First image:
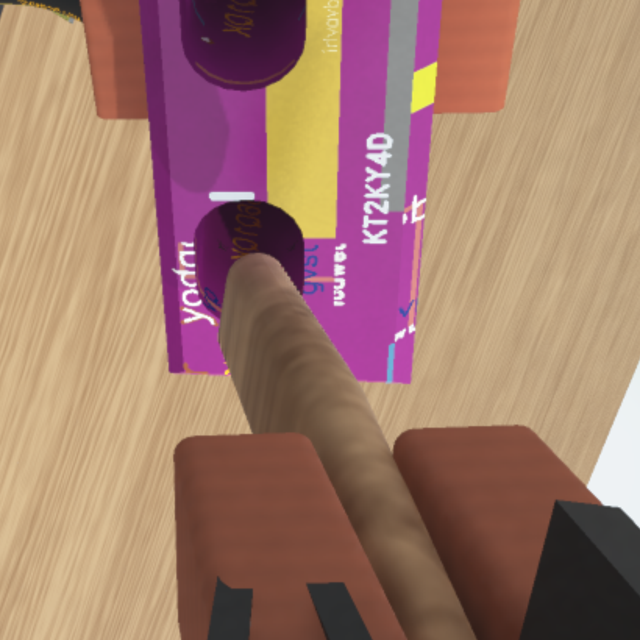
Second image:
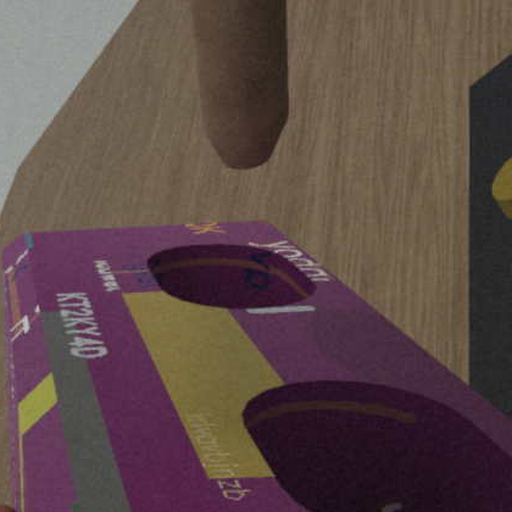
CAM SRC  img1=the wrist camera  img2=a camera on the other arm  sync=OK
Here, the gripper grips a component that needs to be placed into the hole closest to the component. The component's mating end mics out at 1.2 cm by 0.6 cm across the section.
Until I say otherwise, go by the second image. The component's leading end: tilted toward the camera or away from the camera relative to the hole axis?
Away
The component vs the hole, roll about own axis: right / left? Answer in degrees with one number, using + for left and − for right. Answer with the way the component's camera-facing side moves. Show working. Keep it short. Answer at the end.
Across its leading end, its midline runs from (220,146) to (269,139)
Matched to the hole, that would run from (221,149) to (268,137)
So it's rolled about 11° left
Answer: 11
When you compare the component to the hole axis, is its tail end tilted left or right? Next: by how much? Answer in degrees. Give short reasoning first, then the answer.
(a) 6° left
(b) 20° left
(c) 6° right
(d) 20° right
Leading end at (244,143)
10 mm back along its center line: (237,20)
If it were straight, that would be at (254,4)
The difference has a component of 16.1 px left
At about 14.78 px/mm, that's 16.1 / 14.78 = 1.1 mm
Its tail end leans asin(1.1 / 10) = 6° that way, so its leading end points right
Answer: a
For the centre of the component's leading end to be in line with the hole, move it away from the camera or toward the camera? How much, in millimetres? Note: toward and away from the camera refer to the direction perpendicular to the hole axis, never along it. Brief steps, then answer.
The second image: leading end at (244,143), hole at (226,273)
The first image: leading end at (245,297), hole at (248,265)
Let g be the gap along the axis, d the offset away from the second image's camera, and s the offset to the right in the second image
s ≈ 0.7 mm
In the second image it looks 10.1 mm out along the axis: 0.95 g + 0.3 d = 10.1
In the first image it looks 3.4 mm out along the axis: 0.59 g + 0.79 d - 0.13 s = 3.4
Solving: g = 12.1 mm, d = -4.6 mm
Answer: 4.6 mm away
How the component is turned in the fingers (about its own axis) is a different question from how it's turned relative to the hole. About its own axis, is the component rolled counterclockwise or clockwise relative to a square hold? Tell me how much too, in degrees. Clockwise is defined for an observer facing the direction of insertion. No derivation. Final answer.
9° clockwise
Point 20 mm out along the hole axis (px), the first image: (236,379)
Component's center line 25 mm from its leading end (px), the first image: (287,382)
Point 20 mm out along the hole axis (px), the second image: (242,29)
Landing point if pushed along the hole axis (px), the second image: (234,290)
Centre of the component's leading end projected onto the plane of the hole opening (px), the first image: (252,233)
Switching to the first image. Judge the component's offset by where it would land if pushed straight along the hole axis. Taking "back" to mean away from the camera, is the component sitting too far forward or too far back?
too far forward
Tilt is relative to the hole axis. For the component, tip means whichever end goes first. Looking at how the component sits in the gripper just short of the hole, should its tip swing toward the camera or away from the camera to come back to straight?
Its tip should swing 22° toward the camera.
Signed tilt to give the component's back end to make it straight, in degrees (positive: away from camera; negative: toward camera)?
+22°
